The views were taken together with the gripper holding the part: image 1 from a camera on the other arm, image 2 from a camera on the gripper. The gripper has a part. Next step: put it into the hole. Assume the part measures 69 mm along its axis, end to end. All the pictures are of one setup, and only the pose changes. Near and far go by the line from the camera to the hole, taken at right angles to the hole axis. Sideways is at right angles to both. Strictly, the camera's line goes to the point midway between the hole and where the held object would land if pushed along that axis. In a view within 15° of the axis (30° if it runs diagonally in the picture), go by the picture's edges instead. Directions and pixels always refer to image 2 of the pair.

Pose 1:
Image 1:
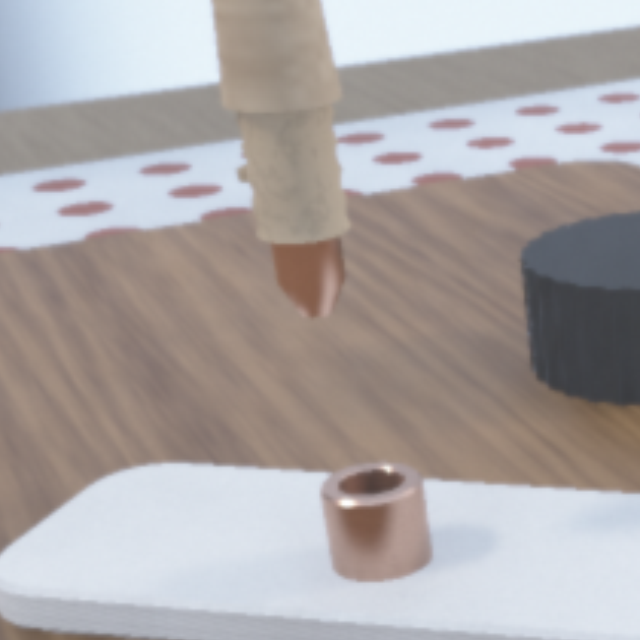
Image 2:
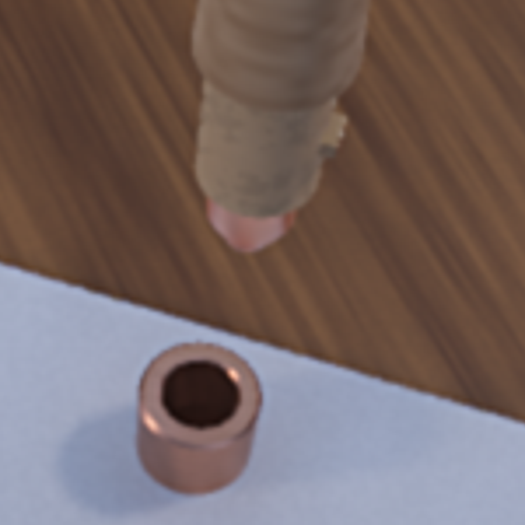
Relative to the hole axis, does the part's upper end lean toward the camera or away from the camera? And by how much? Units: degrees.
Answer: 0°
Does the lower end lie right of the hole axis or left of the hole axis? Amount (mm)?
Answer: Right, 2 mm
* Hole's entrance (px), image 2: (200, 393)
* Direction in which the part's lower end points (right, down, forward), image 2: [-0.01, 0.46, 0.89]

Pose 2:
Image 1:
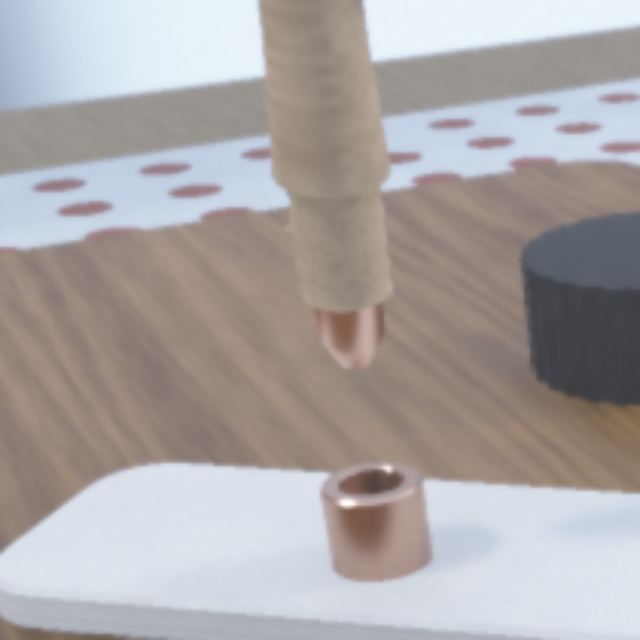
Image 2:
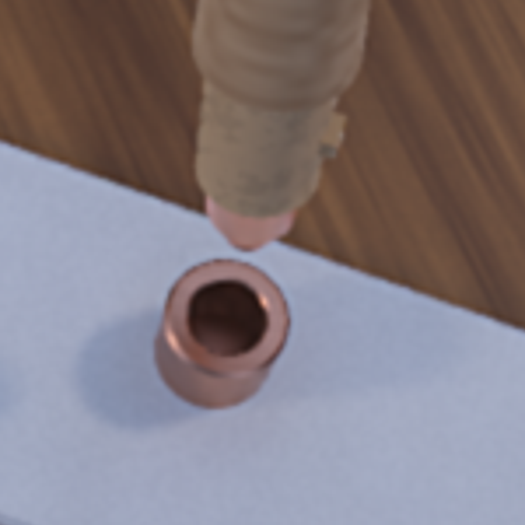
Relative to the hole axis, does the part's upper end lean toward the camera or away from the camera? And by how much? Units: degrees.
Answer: Away, 10°
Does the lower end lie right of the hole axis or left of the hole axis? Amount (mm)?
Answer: Left, 1 mm
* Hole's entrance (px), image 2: (227, 316)
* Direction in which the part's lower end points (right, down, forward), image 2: [-0.01, 0.46, 0.89]

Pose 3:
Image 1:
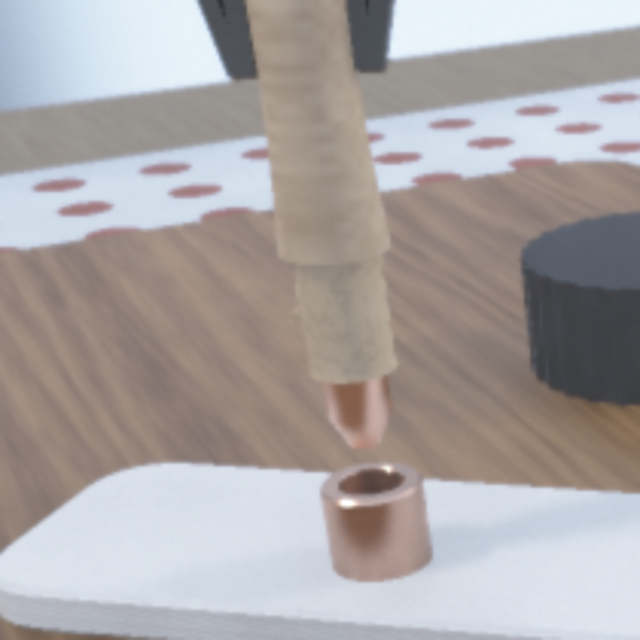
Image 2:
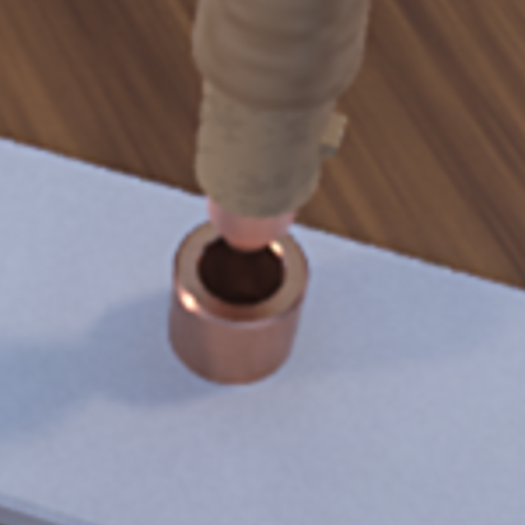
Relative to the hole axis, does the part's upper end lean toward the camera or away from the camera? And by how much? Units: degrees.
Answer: 0°
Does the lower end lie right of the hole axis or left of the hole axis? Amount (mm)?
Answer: 0 mm
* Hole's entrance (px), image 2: (241, 267)
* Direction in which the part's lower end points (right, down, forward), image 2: [-0.01, 0.46, 0.89]

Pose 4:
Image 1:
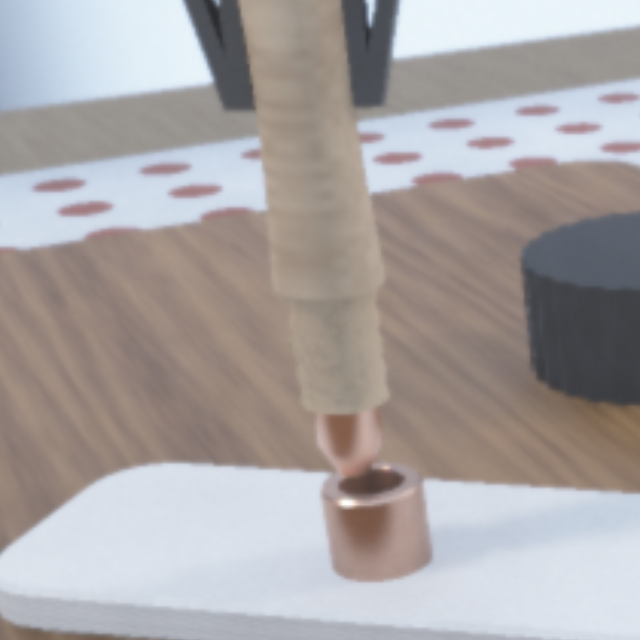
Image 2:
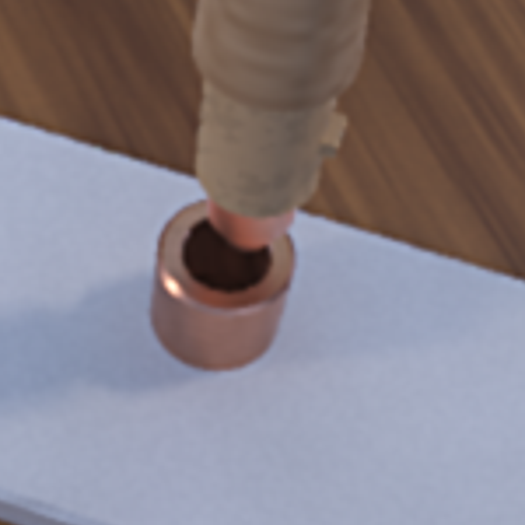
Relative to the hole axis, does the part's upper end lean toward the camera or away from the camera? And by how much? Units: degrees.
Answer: Away, 2°
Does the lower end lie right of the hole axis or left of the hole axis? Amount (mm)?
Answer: Right, 1 mm
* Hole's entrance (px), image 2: (226, 252)
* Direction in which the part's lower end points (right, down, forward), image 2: [-0.01, 0.46, 0.89]

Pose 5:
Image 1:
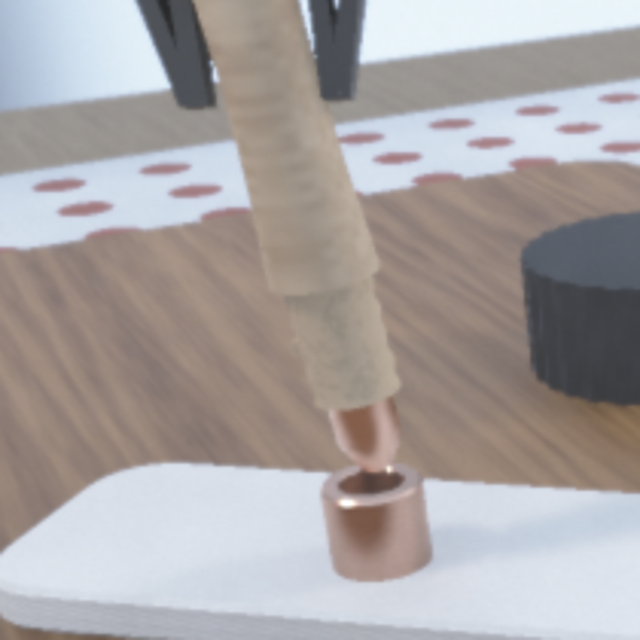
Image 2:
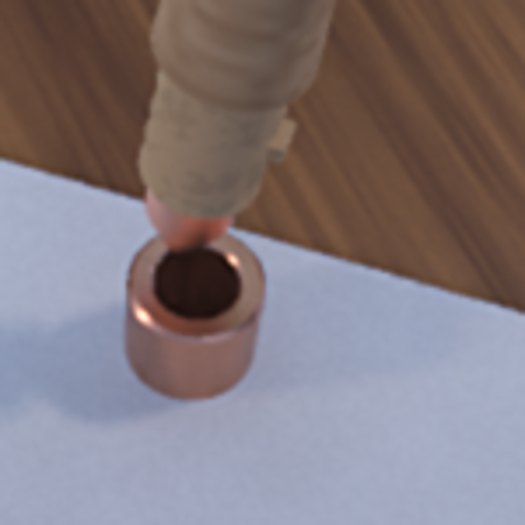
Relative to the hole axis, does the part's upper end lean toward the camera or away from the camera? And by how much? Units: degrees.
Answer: Away, 1°
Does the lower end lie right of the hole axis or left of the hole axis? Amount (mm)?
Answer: Left, 2 mm
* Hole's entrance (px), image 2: (196, 281)
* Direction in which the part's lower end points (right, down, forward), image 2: [-0.12, 0.46, 0.88]

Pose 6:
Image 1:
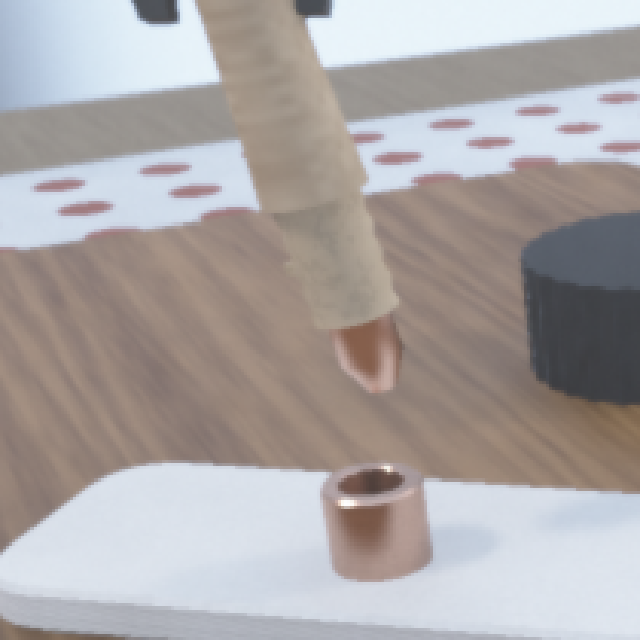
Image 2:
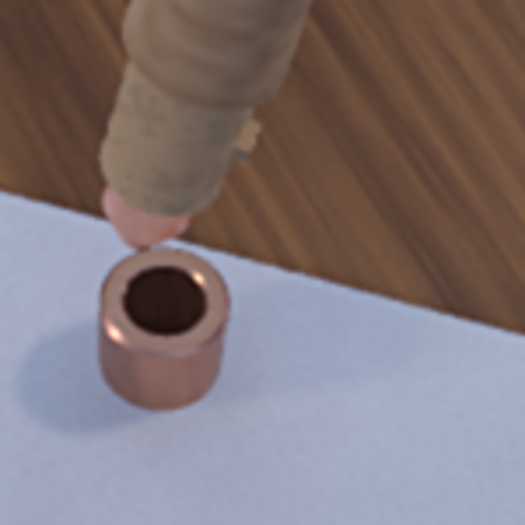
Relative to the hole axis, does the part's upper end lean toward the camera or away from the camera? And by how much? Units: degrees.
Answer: Away, 1°
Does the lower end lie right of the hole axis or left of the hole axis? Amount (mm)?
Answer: Left, 3 mm
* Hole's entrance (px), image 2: (165, 299)
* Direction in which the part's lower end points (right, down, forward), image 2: [-0.19, 0.46, 0.87]
